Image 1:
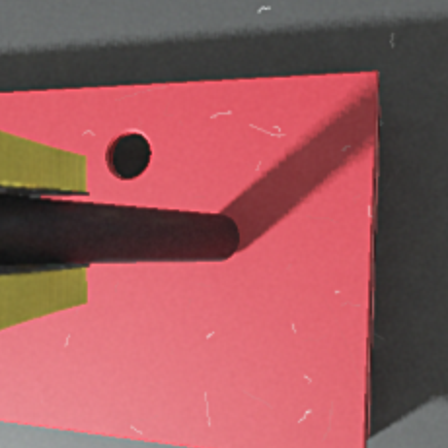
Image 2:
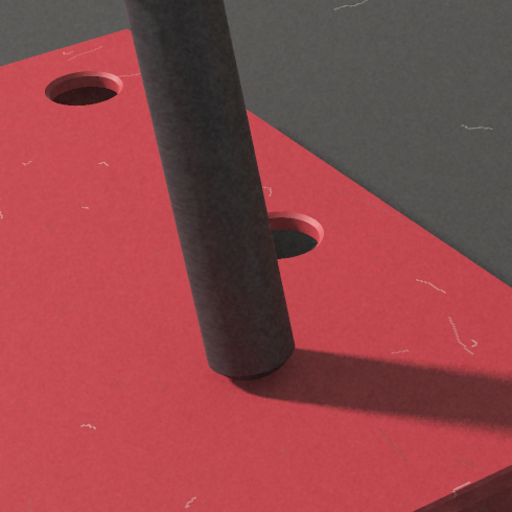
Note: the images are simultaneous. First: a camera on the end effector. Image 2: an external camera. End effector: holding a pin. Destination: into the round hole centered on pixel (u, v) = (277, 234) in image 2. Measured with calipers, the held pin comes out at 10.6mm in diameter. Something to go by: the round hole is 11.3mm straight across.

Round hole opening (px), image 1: (128, 154)
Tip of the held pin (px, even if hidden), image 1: (221, 237)
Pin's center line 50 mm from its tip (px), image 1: (73, 232)
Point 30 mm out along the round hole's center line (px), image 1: (60, 128)
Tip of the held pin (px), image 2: (253, 363)
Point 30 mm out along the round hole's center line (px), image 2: (266, 31)
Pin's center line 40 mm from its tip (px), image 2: (185, 52)
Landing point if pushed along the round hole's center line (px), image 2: (253, 368)
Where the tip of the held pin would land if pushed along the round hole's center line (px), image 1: (222, 238)
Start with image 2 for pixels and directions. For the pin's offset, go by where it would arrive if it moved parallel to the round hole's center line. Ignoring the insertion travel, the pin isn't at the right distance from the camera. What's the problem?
It's too close to the camera.
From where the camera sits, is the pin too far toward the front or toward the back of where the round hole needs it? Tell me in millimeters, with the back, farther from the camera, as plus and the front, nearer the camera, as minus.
-30.9 mm
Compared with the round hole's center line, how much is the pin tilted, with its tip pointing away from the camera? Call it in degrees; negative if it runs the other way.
-6
